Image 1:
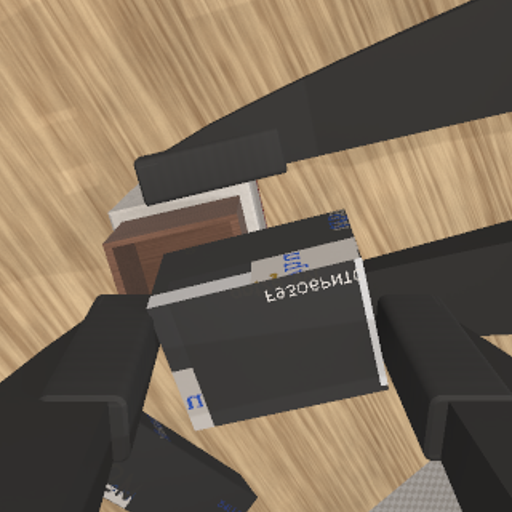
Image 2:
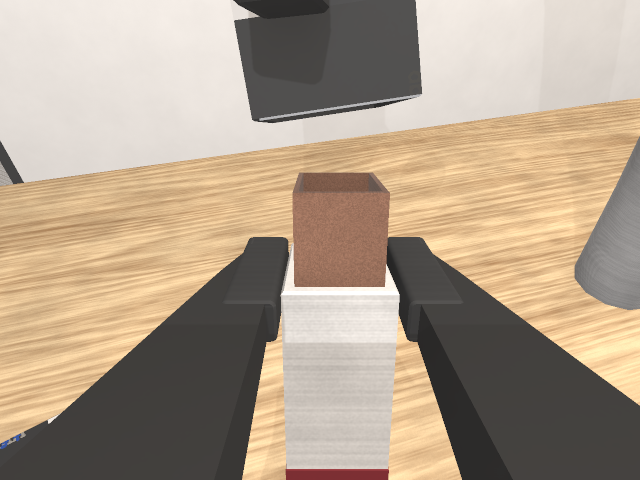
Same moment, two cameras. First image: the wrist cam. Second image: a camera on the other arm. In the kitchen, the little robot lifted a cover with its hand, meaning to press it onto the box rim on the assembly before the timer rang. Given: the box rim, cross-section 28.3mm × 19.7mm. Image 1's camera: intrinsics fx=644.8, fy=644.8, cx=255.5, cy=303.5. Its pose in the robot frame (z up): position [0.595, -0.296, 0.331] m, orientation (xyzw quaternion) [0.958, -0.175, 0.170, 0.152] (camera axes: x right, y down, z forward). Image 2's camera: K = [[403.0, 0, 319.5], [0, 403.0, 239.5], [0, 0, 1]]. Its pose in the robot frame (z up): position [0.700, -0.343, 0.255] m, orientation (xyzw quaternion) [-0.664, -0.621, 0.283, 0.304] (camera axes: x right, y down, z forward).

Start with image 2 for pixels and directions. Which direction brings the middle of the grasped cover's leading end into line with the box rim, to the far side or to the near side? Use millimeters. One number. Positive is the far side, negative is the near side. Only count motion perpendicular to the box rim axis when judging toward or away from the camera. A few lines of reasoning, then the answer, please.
Image 2: leading end at (330, 112), box rim at (338, 181)
Image 1: leading end at (269, 290), box rim at (181, 274)
Let g be the gap along the axis, d the offset away from image 2's camera, and s the offset to the right in image 2
s ≈ -1.7 mm
In image 2 it looks 12.2 mm out along the axis: 0.99 g + 0.17 d = 12.2
In image 1 it looks 16.2 mm across the axis (right is positive): -0.85 d - 0.53 s = 16.2
Solving: g = 15.4 mm, d = -18.0 mm
Final answer: 18.0
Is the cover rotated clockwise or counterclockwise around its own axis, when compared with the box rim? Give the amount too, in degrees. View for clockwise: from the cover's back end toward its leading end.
counterclockwise, 2°
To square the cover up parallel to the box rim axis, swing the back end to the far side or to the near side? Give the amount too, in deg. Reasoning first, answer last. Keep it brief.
If it were straight, the cover would be seen about 90° from end-on
It's seen about 91° from end-on
Its back end leans 91 - 90 = 1° to the far side, so its leading end points to the near side
Final answer: near side, 1°
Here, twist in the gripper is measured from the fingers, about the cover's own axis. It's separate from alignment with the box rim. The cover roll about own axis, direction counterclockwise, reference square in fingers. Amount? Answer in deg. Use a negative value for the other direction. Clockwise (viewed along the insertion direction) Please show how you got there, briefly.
Across its leading end, its midline runs from (264, 122) to (397, 102)
Square in the fingers, that would run from (268, 122) to (398, 102)
So it's rolled about 16° counterclockwise
Final answer: 16
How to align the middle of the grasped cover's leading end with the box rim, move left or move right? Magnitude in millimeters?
right, 1.7 mm
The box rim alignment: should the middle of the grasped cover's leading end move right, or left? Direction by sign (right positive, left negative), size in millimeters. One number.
1.7
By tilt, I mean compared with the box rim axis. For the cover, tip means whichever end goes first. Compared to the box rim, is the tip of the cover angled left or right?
Right.
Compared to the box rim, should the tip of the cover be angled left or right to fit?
Left.
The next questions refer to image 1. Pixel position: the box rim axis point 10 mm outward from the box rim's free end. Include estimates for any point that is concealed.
(175, 289)
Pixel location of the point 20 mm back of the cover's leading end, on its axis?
(271, 348)
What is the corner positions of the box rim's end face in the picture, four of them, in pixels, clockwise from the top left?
(102, 244), (236, 213), (258, 303), (129, 330)
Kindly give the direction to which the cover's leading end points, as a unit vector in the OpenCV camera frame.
[0.00, -0.48, 0.88]
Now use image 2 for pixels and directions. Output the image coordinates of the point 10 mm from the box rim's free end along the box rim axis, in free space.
(338, 137)
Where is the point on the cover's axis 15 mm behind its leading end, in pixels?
(318, 21)
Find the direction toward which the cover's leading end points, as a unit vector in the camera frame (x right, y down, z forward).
[0.14, 0.95, 0.27]
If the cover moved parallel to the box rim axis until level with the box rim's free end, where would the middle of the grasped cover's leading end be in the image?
(329, 197)
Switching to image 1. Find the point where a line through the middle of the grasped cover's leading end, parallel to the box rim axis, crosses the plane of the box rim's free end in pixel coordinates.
(268, 266)
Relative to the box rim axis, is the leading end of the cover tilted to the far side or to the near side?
near side
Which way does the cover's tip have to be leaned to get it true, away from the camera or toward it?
Away
